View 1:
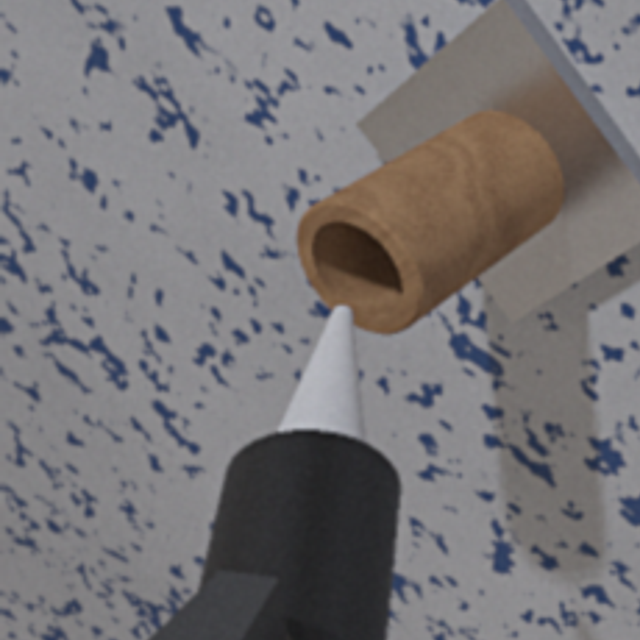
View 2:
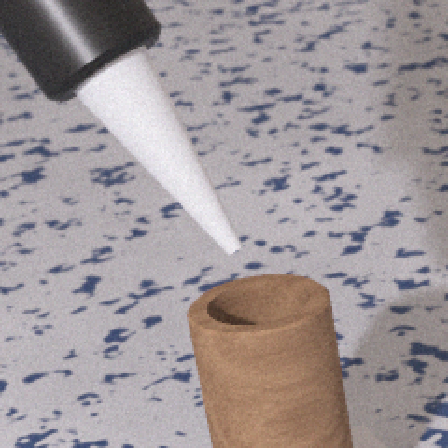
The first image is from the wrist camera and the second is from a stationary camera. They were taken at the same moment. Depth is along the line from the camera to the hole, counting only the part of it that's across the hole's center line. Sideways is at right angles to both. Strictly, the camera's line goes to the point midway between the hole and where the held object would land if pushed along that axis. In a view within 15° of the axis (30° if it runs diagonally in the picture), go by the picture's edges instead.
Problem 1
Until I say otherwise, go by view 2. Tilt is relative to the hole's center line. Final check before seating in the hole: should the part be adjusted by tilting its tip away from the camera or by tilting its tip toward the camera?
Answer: It should be adjusted by tilting its tip 23° away from the camera.

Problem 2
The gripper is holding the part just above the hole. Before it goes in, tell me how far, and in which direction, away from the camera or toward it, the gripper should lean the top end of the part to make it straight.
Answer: 23 degrees, toward the camera

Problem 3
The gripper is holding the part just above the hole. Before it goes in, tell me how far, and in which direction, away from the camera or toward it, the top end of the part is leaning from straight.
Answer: 23 degrees, away from the camera

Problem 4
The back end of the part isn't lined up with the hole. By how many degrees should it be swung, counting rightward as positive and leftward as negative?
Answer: +25°

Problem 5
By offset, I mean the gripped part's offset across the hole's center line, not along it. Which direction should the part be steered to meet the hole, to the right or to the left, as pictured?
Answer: It should be steered to the right.

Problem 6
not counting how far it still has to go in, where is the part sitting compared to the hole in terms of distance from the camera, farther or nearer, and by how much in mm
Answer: farther, 2.7 mm

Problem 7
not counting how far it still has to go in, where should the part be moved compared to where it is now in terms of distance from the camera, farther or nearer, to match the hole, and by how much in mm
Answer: nearer, 2.7 mm
